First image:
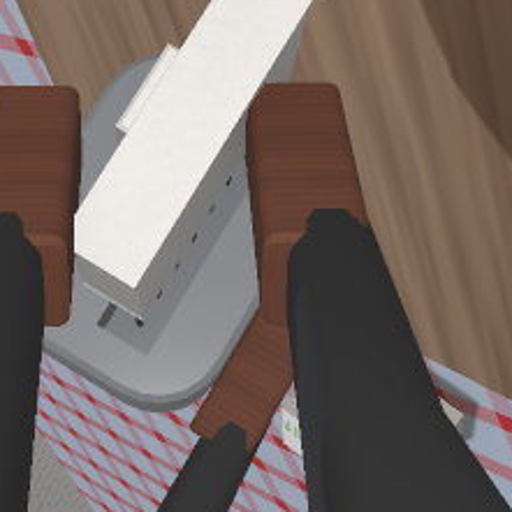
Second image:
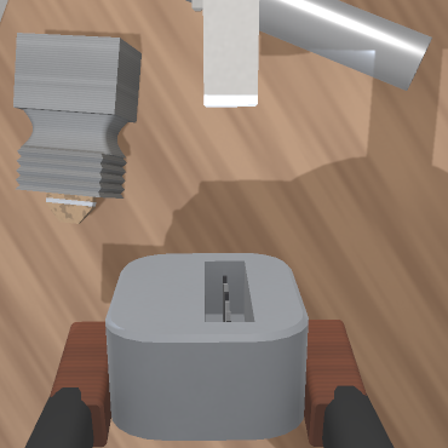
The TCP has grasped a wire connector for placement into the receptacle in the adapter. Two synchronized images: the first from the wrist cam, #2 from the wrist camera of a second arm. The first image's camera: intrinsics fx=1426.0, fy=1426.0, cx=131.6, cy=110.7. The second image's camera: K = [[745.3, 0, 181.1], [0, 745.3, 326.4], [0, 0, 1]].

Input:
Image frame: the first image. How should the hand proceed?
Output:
It's lined up and straight, so guide it straight in.
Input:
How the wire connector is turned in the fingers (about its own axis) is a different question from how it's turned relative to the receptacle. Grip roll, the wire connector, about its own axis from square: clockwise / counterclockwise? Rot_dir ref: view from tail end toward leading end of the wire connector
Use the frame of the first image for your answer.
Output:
Clockwise
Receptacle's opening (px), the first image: (185, 237)
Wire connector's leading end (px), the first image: (187, 181)
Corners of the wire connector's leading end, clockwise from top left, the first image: (231, 49), (288, 81), (142, 321), (83, 285)
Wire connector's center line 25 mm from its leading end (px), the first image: (191, 111)
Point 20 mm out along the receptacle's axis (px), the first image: (187, 200)
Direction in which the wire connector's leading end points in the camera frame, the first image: [0.02, 0.28, 0.96]
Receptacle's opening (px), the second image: (226, 288)
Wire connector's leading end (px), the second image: (227, 96)
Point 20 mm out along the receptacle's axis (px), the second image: (227, 159)
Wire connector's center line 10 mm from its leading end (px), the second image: (227, 20)
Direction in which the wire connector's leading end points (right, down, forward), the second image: [0.02, 0.92, 0.38]
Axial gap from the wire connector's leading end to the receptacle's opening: 2.9 cm
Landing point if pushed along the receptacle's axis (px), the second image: (226, 288)
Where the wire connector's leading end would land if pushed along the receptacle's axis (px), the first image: (184, 237)
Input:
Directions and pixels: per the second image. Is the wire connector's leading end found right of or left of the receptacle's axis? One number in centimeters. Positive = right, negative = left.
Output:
0.0
